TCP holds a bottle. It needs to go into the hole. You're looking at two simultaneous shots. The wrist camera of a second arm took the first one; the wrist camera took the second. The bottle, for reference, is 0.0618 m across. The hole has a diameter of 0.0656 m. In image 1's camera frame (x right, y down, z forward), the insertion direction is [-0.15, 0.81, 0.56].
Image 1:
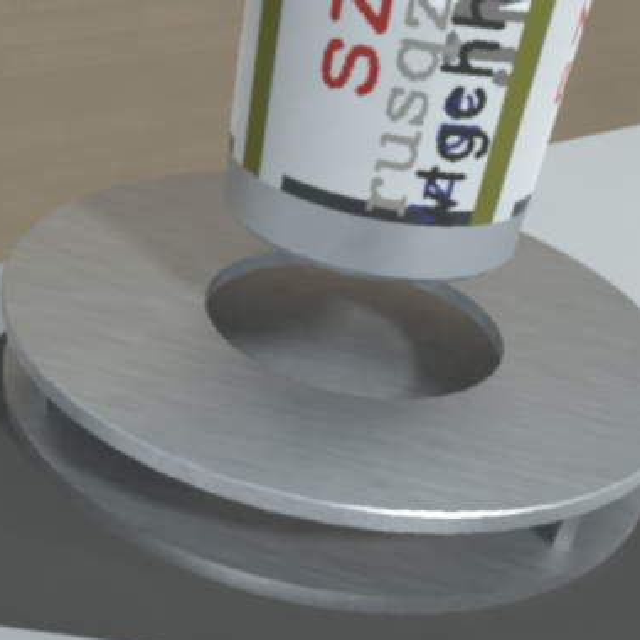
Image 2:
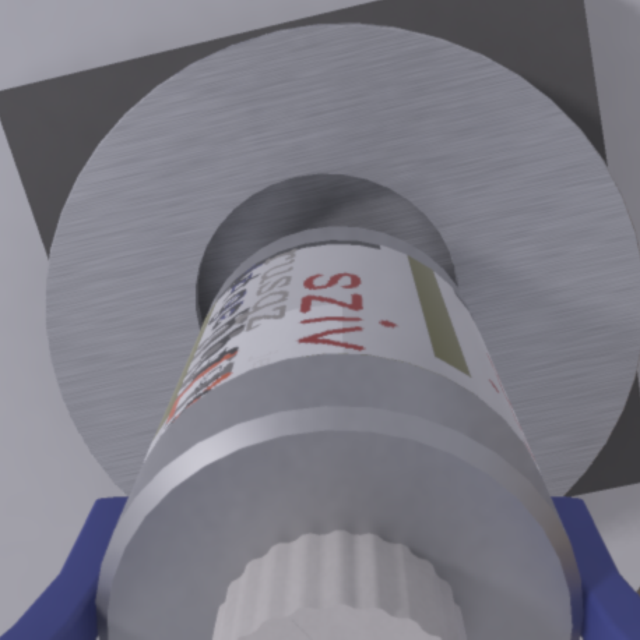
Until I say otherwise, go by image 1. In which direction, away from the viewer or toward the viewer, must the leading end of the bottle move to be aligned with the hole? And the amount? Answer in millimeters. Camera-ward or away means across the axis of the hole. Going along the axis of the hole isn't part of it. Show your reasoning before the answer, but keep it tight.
Image 1: leading end at (368, 220), hole at (355, 315)
Image 2: leading end at (339, 355), hole at (327, 302)
Let g be the gap along the axis, d the offset away from image 1's camera, and s the offset to the right in image 1
s ≈ -1.4 mm
In image 1 it looks 20.1 mm out along the axis: 0.89 g + 0.45 d = 20.1
In image 2 it looks 11.7 mm out along the axis: 0.36 g + 0.88 d + 0.32 s = 11.7
Solving: g = 19.7 mm, d = 5.8 mm
=> Toward, 5.8 mm
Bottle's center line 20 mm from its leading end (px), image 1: (388, 126)
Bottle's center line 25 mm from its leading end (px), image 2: (339, 409)
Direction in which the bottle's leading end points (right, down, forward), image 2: [0.00, -0.26, 0.96]
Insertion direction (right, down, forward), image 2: [0.00, -0.26, 0.96]
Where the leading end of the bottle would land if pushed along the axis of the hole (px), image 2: (339, 321)
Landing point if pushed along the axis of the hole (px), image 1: (351, 302)
